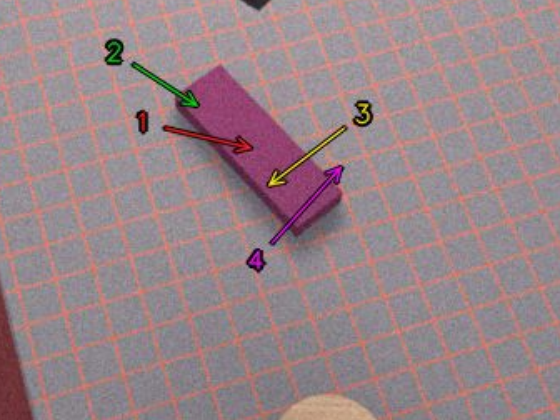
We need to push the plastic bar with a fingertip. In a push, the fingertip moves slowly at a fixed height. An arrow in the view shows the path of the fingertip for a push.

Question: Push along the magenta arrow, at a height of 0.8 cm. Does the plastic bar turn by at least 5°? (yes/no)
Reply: yes
